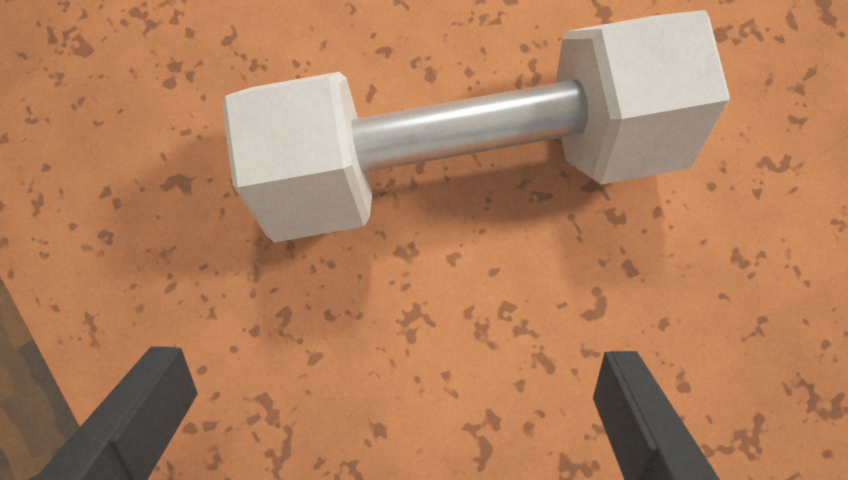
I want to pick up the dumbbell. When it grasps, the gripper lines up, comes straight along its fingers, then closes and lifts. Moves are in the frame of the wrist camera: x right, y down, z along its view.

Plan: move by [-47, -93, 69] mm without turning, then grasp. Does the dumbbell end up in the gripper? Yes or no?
No

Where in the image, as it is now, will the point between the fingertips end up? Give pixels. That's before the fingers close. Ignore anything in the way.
[287, 90]

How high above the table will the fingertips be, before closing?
54 mm

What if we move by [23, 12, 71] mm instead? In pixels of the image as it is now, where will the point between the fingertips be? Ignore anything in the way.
[460, 351]

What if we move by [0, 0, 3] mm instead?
[393, 369]

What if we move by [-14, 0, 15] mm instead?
[346, 357]

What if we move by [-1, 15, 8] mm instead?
[388, 421]
